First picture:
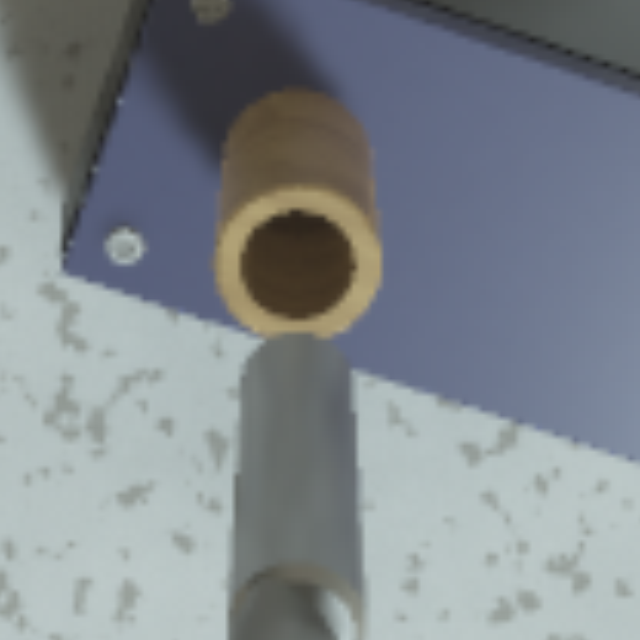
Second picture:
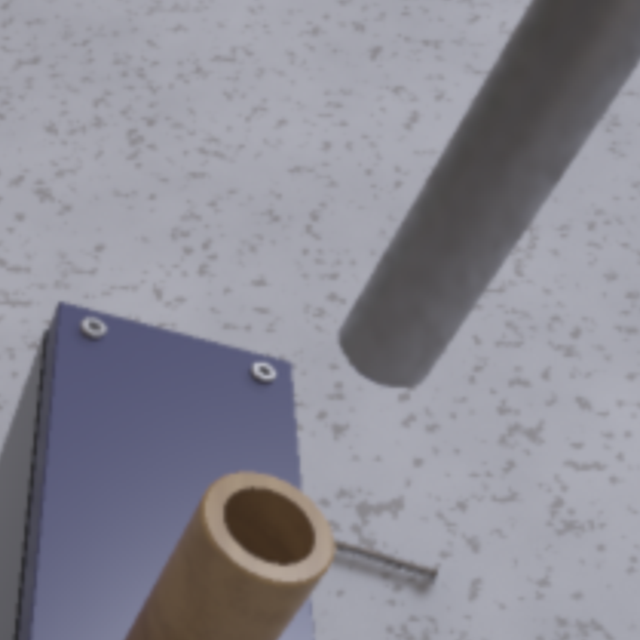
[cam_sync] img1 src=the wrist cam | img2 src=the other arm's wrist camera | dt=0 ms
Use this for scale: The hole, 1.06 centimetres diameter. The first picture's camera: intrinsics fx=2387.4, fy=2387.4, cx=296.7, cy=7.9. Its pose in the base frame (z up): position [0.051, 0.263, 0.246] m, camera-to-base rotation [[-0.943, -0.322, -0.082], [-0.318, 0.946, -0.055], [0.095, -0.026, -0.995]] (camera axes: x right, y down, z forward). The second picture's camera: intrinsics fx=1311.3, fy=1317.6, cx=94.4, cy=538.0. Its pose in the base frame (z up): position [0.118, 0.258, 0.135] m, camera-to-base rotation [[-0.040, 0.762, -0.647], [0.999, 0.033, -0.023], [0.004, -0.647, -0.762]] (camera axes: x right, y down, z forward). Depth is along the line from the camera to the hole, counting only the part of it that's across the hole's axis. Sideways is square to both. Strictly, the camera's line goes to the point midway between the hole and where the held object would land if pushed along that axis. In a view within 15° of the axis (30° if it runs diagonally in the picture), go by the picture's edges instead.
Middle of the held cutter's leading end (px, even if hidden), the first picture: [297, 379]
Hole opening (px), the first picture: [297, 265]
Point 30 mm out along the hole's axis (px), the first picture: [297, 399]
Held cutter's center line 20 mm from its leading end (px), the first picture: [297, 488]
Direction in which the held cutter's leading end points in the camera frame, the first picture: [0.00, -0.25, 0.97]
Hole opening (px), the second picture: [269, 525]
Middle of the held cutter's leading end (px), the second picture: [379, 358]
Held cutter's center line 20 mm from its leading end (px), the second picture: [490, 182]
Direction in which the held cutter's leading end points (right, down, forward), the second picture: [-0.29, 0.61, 0.74]
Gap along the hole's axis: 25 mm
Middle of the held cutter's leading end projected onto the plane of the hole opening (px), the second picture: [274, 525]
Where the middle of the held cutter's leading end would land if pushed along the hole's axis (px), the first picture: [297, 271]
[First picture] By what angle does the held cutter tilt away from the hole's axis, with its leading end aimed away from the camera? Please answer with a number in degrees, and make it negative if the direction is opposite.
0
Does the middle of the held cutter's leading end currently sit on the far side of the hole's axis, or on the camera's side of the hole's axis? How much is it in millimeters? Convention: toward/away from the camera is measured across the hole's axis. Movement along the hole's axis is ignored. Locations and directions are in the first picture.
1 mm to the far side
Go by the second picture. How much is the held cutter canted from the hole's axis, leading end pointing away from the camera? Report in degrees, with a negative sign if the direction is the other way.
0
